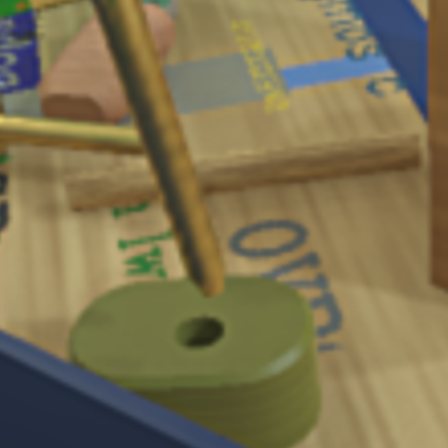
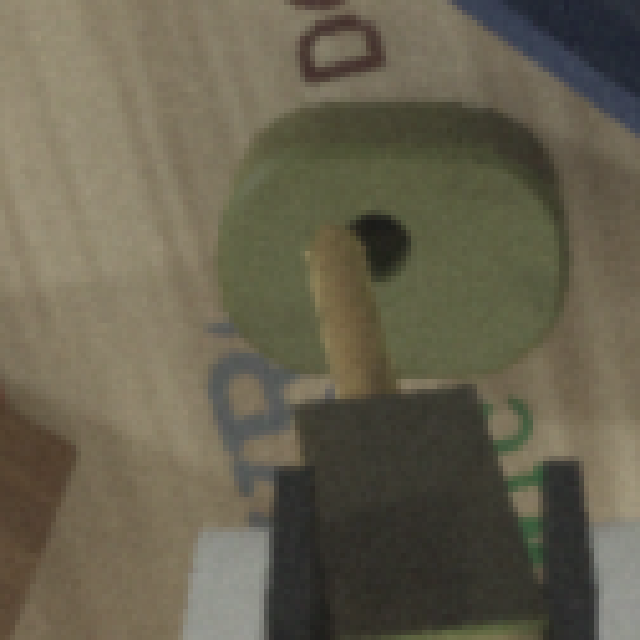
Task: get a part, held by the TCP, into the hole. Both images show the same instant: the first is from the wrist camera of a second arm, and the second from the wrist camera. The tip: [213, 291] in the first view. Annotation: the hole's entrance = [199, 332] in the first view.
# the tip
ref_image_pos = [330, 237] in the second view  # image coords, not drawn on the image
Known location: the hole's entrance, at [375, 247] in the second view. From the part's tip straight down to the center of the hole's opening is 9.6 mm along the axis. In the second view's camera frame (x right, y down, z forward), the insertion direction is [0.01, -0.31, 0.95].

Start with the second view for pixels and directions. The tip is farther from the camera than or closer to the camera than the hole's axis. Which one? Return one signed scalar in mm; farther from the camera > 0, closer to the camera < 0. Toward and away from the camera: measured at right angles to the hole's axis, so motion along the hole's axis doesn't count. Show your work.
The second view: tip at [330, 237], hole at [375, 247]
The first view: tip at [213, 291], hole at [199, 332]
Let g be the gap along the axis, d the offset away from the second view's camera, and s the offset to the right in the second view
s ≈ -4.2 mm
In the second view it looks -0.6 mm out along the axis: 0.34 g + 0.94 d + 0.03 s = -0.6
In the first view it looks 4.5 mm out along the axis: 0.8 g + 0.57 d + 0.2 s = 4.5
Solving: g = 9.5 mm, d = -3.9 mm
Answer: -3.9

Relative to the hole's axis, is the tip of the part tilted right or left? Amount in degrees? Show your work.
Tip at [330, 237]
50 mm back along its center line: [415, 583]
If it were straight, that would be at [291, 492]
The difference has a component of 134.4 px right
At about 14.92 px/mm, that's 134.4 / 14.92 = 9.0 mm
Its tail end leans asin(9.0 / 50) = 10° that way, so its tip points left
Answer: Left, 10 degrees

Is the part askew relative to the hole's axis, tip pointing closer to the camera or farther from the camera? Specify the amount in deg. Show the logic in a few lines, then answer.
Tip at [330, 237]
50 mm back along its center line: [415, 583]
If it were straight, that would be at [291, 492]
The difference has a component of 84.6 px farther from the camera
At about 13.28 px/mm, that's 84.6 / 13.28 = 6.4 mm
Its tail end leans asin(6.4 / 50) = 7° that way, so its tip points closer to the camera
Answer: Closer, 7 degrees
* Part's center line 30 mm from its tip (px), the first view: [128, 38]
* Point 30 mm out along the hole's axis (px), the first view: [156, 117]
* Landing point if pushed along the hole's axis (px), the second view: [335, 201]
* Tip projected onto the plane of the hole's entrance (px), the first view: [224, 352]

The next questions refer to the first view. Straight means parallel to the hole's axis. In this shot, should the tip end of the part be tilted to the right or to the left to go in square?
It should be tilted to the left.

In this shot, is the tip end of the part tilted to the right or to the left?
It's tilted to the right.
